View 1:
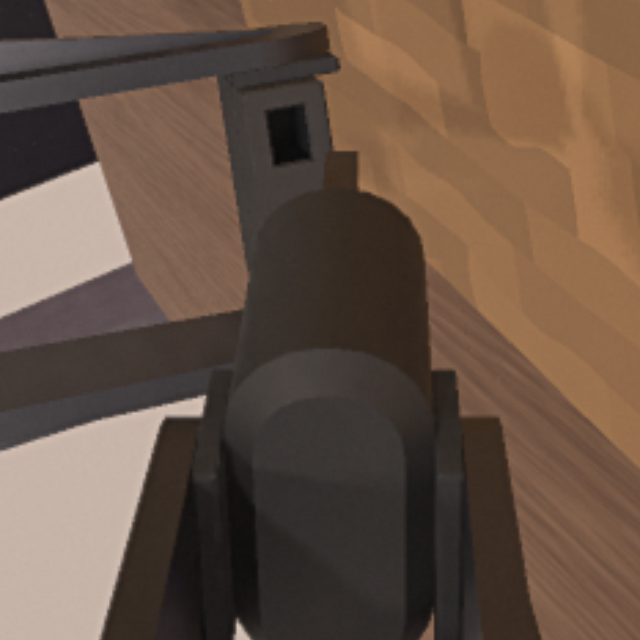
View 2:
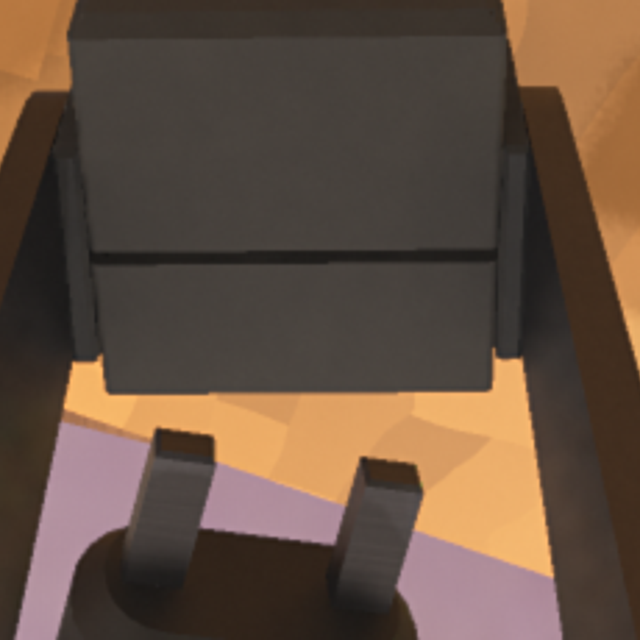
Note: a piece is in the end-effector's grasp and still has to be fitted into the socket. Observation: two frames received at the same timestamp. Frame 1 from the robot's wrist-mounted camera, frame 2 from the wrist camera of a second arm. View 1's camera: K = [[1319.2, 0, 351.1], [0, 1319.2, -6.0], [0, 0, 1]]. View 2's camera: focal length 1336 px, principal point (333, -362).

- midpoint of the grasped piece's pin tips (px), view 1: (344, 250)
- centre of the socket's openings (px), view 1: (301, 212)
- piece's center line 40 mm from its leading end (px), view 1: (334, 468)
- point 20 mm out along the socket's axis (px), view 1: (326, 246)
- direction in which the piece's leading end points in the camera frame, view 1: [0.02, -0.34, 0.94]
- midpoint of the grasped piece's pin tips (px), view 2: (291, 456)
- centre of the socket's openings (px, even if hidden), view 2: (300, 342)
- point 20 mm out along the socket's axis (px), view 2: (304, 487)
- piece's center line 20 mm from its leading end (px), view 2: (242, 627)
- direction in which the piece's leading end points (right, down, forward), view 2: [0.26, -0.96, -0.12]
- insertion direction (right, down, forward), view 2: [-0.01, -0.93, -0.37]
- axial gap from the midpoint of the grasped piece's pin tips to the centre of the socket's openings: 18.6 mm
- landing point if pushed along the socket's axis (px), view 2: (286, 322)
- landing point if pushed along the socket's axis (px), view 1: (319, 219)
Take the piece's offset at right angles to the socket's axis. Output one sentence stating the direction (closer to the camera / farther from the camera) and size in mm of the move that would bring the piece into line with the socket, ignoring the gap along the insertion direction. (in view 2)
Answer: Move it 2.4 mm closer to the camera.
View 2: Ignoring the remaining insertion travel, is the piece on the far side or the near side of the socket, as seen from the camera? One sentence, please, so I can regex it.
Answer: It is on the far side.
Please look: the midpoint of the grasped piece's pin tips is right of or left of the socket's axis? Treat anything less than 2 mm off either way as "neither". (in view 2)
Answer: neither
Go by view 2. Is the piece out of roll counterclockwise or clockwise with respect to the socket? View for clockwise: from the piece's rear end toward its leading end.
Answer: clockwise
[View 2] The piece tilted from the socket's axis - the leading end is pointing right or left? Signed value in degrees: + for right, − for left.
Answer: 16
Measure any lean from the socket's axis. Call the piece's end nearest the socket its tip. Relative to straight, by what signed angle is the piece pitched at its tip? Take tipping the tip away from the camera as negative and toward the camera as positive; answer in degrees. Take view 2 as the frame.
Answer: -14°
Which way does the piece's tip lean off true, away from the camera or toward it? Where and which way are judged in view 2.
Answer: Away
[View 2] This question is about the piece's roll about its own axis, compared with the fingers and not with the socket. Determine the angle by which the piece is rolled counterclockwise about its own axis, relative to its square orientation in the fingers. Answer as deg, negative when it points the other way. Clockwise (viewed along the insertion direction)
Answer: 0
